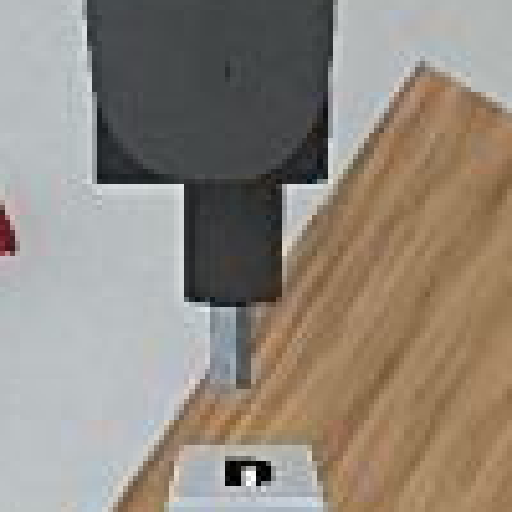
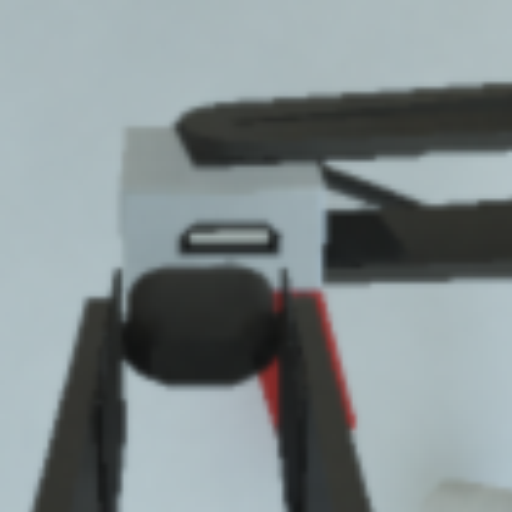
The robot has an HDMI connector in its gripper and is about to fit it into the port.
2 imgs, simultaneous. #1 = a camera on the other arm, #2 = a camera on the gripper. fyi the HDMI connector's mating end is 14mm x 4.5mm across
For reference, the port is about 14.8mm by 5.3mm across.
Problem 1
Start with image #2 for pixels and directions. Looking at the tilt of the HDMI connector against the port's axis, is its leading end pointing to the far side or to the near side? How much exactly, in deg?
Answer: far side, 1°

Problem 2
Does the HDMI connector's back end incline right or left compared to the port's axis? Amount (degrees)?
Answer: left, 1°

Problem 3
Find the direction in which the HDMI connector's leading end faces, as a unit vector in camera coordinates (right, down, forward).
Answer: [-0.01, -0.40, 0.92]

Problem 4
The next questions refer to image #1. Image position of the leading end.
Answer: (230, 382)

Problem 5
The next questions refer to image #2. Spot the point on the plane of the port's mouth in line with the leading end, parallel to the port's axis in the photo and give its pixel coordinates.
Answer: (199, 253)

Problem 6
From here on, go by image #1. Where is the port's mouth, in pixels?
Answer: (249, 472)

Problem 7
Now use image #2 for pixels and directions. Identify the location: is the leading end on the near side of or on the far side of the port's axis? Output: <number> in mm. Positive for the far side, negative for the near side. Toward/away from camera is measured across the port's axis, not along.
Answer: 1.8

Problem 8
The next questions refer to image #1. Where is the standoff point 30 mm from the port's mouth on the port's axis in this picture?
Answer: (249, 184)

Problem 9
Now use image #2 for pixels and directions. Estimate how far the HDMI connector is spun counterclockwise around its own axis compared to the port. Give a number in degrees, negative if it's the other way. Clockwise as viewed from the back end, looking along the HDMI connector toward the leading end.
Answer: 1

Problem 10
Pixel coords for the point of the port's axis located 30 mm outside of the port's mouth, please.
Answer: (240, 325)

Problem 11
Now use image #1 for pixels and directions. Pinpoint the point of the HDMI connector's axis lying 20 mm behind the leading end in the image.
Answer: (233, 193)

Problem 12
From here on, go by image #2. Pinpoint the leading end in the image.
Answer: (200, 277)

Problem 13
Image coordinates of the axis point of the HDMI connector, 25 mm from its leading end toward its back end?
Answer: (201, 352)

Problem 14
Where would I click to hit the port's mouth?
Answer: (230, 239)

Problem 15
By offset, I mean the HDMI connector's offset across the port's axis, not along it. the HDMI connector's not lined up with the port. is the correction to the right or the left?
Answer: to the right

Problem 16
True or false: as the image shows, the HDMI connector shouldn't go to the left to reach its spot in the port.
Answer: True

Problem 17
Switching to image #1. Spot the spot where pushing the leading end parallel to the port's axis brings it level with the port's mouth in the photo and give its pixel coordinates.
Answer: (230, 464)
